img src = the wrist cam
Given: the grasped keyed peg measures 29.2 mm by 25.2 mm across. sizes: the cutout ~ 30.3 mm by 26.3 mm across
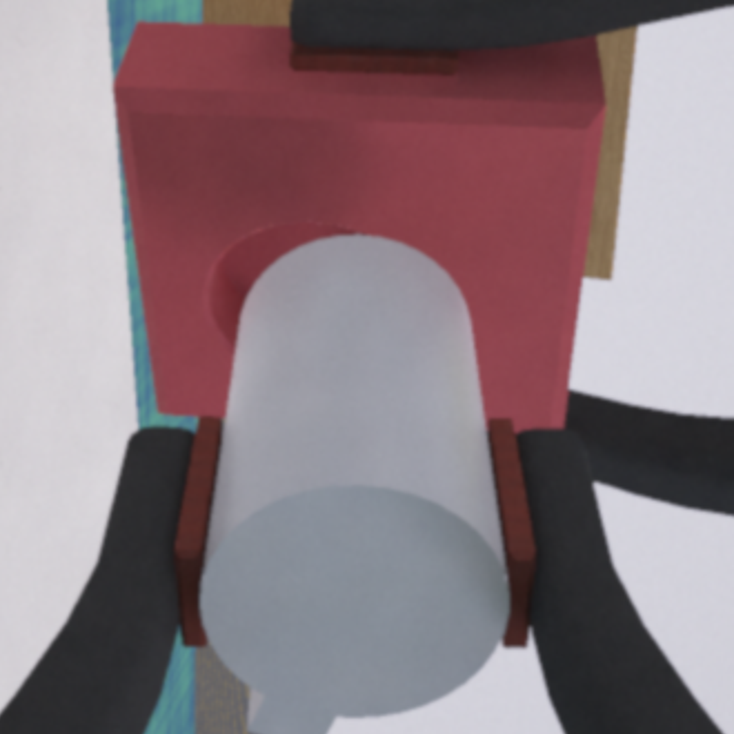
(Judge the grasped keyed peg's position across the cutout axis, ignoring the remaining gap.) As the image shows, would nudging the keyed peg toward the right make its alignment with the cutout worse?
Yes

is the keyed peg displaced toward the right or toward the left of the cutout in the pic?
toward the right

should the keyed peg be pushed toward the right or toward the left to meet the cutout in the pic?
toward the left

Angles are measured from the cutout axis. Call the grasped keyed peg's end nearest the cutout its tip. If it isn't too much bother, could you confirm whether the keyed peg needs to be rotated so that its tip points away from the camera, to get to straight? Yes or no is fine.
No

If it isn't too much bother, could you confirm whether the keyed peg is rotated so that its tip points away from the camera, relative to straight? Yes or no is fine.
Yes

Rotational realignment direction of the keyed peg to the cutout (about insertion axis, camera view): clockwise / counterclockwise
counterclockwise

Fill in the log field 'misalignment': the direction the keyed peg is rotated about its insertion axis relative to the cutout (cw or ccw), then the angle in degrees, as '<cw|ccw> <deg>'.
cw 22.0

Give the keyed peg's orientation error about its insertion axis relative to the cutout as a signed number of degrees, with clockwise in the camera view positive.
22.0°

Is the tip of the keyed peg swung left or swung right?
It's swung left.

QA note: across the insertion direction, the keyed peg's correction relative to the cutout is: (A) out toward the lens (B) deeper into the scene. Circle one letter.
B
